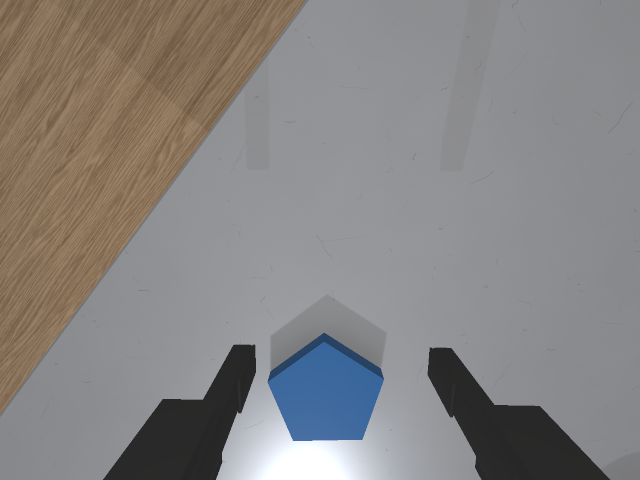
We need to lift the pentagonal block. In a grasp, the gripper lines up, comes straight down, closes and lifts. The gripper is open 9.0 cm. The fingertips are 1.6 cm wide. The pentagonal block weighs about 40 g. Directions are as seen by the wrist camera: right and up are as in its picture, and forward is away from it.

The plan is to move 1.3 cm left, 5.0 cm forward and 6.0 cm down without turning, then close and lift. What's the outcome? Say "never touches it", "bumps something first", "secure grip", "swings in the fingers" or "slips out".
secure grip

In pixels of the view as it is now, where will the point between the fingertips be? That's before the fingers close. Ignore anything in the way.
(316, 420)

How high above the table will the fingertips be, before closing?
0.5 cm
